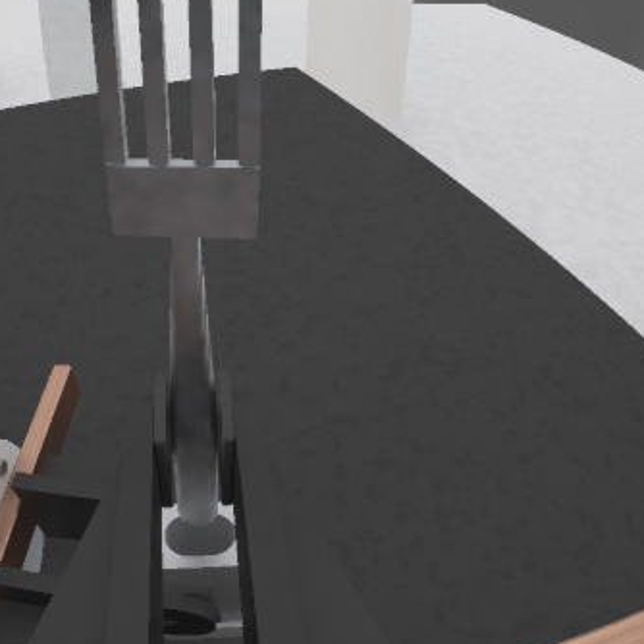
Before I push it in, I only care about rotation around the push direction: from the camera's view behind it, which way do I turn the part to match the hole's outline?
Counterclockwise
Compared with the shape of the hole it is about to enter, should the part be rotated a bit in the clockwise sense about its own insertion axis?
No
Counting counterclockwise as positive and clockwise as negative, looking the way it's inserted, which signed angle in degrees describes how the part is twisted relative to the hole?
-7°
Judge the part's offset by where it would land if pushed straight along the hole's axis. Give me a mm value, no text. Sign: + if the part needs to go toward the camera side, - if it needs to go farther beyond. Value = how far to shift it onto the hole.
1.9
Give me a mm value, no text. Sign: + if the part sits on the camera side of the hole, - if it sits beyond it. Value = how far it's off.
-1.9
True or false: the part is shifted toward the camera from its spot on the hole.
False
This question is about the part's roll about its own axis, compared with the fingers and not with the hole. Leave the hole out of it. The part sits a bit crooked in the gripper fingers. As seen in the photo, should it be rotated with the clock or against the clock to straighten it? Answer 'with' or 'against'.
against
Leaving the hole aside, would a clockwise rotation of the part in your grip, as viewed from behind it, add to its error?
Yes
